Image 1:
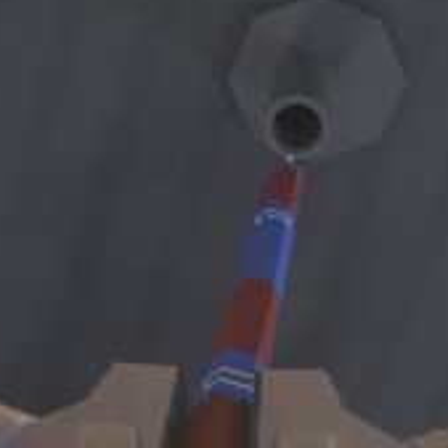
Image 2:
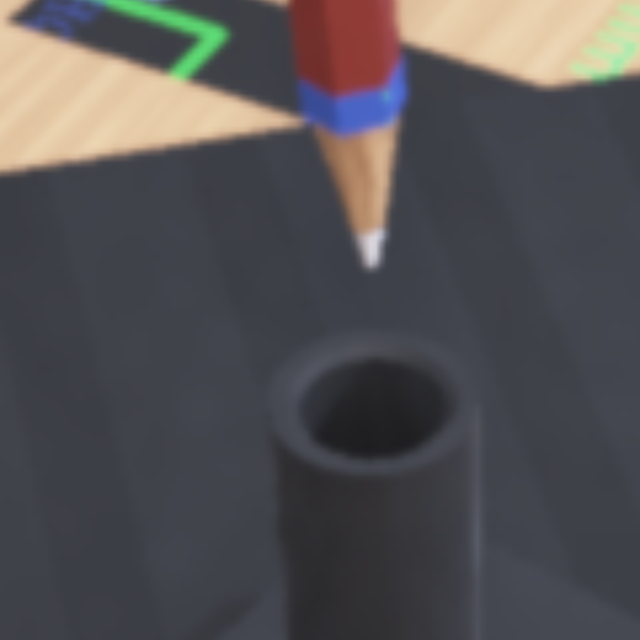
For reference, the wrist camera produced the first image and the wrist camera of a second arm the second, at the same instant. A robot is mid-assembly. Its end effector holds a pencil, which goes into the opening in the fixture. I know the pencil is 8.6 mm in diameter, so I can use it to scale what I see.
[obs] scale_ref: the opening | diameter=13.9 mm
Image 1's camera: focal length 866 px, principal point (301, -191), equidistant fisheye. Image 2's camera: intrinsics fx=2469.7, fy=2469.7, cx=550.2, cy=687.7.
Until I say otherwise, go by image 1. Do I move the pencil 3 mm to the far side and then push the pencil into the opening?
Not yet. That move goes the wrong way. Tilt the pencil's tail end 3.2 deg to the far side, pivoting on its leading end. Shift the pencil 3 mm to the near side. Then push it straight in.
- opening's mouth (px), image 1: (296, 127)
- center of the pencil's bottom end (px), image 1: (290, 158)
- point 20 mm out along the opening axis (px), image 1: (294, 150)
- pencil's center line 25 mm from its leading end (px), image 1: (283, 187)
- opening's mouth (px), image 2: (372, 400)
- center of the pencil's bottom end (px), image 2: (371, 262)
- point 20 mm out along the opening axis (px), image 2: (365, 230)
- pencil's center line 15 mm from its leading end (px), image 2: (355, 116)
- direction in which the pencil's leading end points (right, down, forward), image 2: [0.03, 0.67, 0.74]
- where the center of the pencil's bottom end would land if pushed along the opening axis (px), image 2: (378, 421)
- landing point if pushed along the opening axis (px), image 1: (292, 136)
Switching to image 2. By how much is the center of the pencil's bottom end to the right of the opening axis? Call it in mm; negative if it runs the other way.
0
